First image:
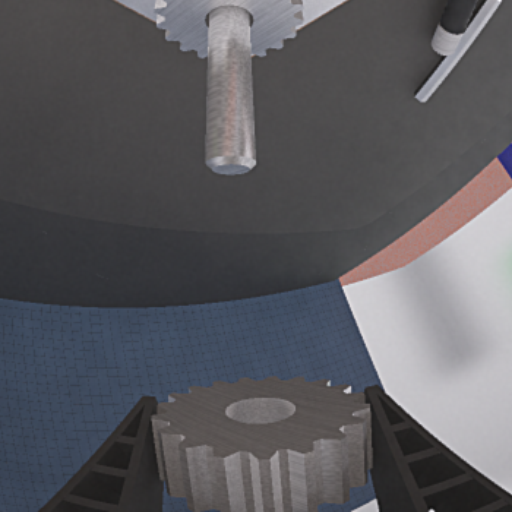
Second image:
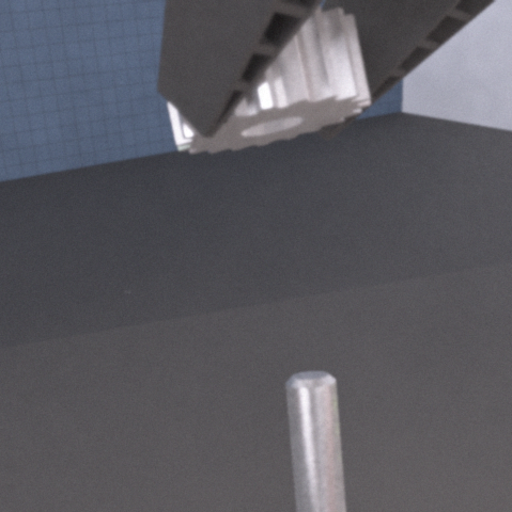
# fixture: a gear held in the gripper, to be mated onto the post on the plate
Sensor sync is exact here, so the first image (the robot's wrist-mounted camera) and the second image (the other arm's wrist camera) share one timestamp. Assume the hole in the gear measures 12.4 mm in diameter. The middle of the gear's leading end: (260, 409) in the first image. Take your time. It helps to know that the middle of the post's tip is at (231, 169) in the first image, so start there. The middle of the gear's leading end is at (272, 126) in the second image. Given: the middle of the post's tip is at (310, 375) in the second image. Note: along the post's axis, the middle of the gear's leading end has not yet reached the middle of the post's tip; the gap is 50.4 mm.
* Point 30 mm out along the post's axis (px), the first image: (236, 316)
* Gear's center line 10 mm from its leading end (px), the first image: (264, 449)
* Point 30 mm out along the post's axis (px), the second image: (298, 229)
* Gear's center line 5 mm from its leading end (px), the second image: (267, 101)
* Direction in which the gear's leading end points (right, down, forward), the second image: [0.21, 0.98, 0.06]
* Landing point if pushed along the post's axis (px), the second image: (294, 378)
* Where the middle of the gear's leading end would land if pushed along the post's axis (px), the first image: (247, 171)

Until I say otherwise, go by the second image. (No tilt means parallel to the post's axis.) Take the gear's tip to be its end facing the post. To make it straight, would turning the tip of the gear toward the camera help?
No

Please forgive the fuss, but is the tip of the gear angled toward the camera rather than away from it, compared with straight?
Yes

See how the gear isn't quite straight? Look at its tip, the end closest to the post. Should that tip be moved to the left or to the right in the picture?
Left

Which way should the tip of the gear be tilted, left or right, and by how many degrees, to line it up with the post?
Left, 7 degrees

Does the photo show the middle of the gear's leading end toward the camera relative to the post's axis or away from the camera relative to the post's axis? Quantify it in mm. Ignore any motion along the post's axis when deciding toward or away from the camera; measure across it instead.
Toward, 1.7 mm

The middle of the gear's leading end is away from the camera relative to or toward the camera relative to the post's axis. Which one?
Toward

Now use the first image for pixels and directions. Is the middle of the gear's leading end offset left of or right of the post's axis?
Right

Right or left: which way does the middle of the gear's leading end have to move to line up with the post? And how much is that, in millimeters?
Left, 3.3 mm

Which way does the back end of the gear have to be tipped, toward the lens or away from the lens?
Toward the lens
